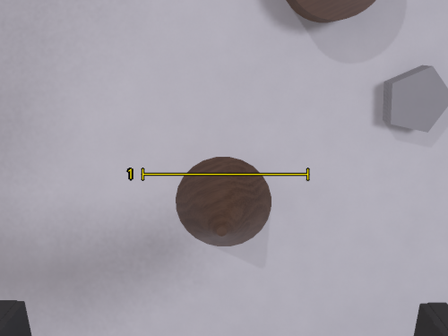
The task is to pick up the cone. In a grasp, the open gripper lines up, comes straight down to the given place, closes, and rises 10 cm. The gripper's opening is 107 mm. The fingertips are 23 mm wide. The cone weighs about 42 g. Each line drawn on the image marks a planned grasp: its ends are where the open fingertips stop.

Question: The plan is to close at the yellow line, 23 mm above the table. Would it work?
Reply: No.
